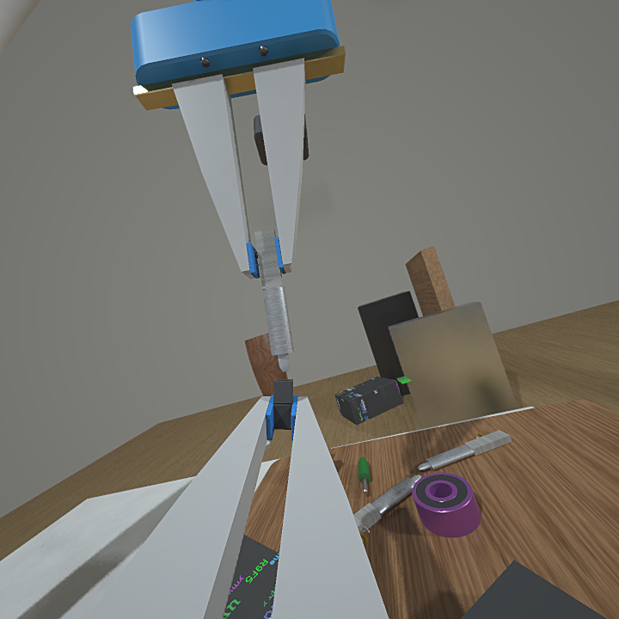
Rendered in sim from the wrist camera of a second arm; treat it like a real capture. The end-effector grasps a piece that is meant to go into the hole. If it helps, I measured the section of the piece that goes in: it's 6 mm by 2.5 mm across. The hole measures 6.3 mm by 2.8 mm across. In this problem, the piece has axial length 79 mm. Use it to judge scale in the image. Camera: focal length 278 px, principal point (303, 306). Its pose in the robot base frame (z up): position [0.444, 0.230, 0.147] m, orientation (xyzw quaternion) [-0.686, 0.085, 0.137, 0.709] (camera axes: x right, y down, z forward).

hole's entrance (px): (283, 380)
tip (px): (285, 371)
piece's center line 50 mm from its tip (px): (272, 281)
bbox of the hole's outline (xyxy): [277, 379, 289, 381]
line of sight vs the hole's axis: 76 degrees
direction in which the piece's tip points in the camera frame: [0.16, 0.98, -0.11]
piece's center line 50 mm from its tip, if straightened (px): (285, 278)
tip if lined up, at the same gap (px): (283, 375)
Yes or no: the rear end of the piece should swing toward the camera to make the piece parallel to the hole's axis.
yes
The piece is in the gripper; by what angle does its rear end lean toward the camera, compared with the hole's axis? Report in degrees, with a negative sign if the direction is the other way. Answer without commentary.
-6
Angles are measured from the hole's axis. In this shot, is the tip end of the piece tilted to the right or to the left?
It's tilted to the right.
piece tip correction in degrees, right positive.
-8
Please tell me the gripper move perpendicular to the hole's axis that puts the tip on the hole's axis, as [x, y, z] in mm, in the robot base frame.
[0.2, -8.9, -0.1]
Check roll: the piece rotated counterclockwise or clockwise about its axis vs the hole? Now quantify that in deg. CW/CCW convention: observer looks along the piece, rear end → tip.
Can't tell exactly from this view: somewhere between 27 degrees clockwise and 14 degrees counterclockwise. I'd look again from closer, or from another side.
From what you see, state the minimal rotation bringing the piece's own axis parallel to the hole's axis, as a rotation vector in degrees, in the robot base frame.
[4, 9, -1]
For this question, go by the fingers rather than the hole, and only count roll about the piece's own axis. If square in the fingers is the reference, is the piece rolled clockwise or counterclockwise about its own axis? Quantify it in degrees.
Unclear from this view: somewhere between 25 degrees clockwise and 17 degrees counterclockwise. A closer look or another angle would help.
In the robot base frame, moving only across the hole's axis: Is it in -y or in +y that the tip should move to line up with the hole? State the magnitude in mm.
-y, 8.9 mm
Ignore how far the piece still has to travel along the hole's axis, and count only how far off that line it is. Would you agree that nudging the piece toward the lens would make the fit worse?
No
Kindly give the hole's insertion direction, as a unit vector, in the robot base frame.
[-0.30, 0.00, -0.95]
